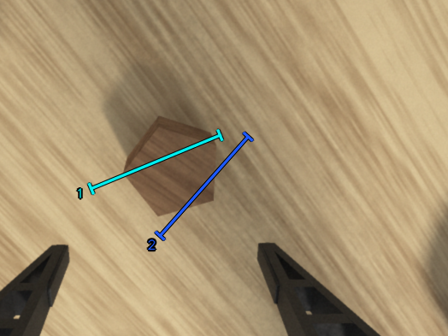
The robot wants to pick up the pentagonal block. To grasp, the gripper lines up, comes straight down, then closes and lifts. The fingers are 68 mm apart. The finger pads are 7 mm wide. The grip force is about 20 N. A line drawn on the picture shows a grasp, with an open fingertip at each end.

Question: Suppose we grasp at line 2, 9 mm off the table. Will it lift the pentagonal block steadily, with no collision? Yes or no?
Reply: No
